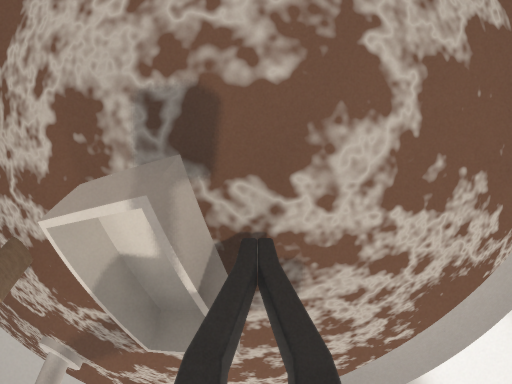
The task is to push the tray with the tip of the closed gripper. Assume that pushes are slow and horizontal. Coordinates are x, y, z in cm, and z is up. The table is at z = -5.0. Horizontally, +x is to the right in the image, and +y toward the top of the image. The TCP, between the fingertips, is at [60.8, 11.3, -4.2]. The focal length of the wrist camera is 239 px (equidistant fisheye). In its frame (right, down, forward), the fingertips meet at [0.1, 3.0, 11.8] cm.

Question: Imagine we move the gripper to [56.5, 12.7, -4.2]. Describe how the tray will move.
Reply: It slides, and turns counterclockwise by about 25° (seen from above).

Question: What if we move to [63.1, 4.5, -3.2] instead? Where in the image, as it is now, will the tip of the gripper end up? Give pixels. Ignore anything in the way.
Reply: [290, 332]

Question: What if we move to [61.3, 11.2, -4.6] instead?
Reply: [265, 247]

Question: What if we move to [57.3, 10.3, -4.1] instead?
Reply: [192, 264]

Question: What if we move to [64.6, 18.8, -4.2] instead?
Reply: [354, 99]
